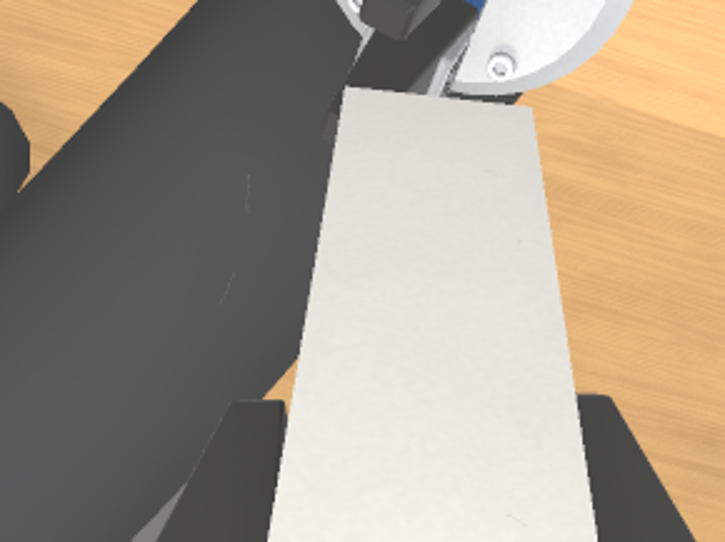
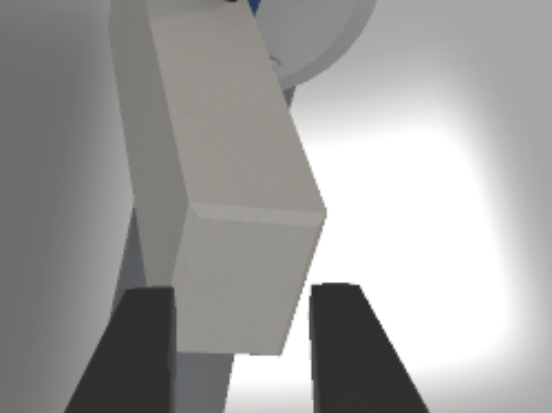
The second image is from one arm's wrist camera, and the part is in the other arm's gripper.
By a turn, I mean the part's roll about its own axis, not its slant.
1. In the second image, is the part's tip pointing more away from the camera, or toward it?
toward

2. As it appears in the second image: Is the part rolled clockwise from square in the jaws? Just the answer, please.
no

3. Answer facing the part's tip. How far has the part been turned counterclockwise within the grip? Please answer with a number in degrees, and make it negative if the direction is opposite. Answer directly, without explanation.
8

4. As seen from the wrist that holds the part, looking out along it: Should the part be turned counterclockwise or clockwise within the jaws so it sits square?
counterclockwise
